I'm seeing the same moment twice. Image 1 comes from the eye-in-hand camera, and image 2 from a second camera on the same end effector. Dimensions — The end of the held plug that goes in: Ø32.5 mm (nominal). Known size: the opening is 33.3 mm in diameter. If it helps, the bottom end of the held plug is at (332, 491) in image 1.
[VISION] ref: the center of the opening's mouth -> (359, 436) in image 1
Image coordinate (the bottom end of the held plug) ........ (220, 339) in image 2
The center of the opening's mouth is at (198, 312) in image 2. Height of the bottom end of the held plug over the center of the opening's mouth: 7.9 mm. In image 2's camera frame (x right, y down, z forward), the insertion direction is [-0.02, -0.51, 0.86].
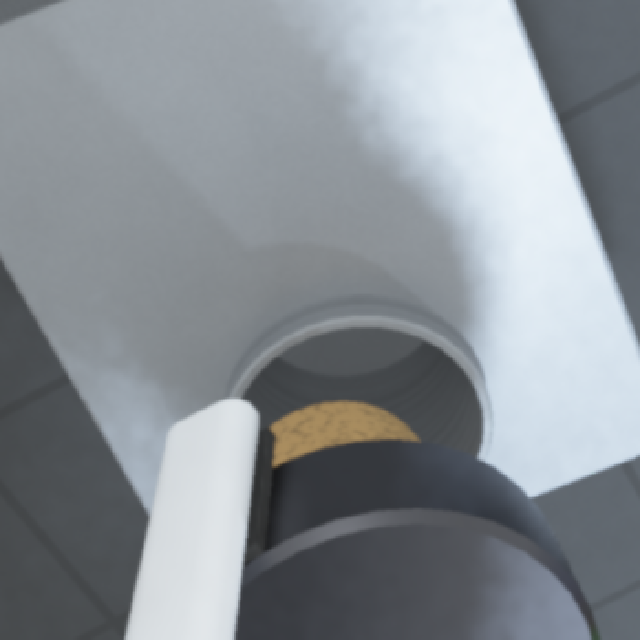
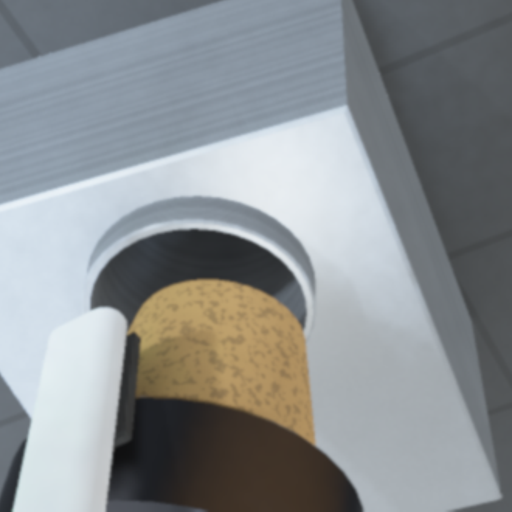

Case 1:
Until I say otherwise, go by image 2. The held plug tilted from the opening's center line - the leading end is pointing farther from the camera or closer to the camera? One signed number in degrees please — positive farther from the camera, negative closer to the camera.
-6

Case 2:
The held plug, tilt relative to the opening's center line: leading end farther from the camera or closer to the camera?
Closer

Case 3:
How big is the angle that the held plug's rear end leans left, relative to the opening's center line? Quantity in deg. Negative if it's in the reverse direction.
5

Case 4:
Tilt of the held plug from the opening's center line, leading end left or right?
Right

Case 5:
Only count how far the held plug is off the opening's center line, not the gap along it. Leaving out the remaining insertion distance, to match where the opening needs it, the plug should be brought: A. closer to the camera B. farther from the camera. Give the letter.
B

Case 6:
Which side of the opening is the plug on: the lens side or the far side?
the lens side
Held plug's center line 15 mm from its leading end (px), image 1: (348, 561)
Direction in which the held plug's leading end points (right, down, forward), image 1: [-0.24, -0.26, 0.94]
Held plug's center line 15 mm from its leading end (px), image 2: (202, 427)
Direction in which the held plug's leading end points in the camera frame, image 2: [0.08, -0.59, 0.80]
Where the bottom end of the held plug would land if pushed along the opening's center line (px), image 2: (223, 301)
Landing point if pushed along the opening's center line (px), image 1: (330, 453)
